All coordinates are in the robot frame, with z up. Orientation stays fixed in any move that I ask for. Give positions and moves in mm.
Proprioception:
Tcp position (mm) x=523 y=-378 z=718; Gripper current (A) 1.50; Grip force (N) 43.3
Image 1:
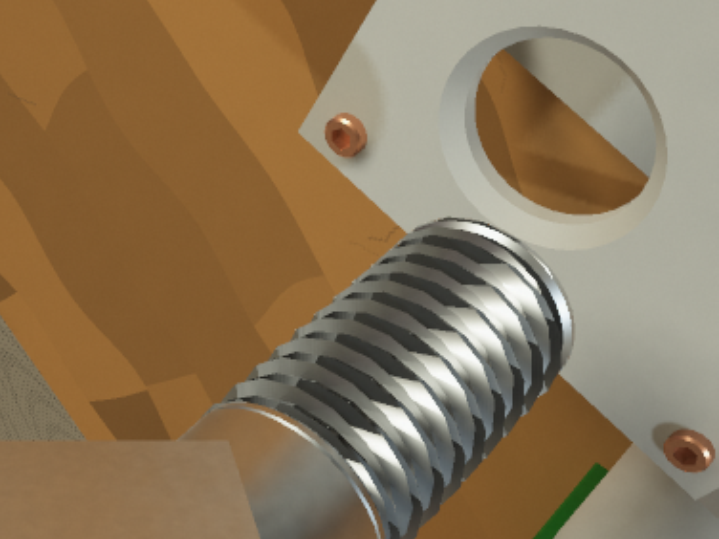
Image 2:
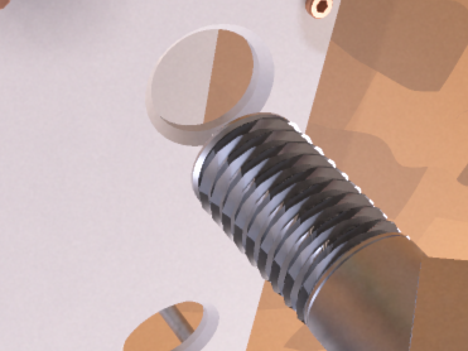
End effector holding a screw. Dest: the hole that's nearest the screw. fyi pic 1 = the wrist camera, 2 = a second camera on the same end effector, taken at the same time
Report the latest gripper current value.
1.50 A
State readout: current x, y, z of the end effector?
x=523 y=-378 z=718
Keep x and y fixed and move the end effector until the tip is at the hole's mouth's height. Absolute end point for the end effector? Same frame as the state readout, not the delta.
x=523 y=-378 z=696
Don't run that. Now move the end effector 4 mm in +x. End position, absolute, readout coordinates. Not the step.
x=527 y=-378 z=718
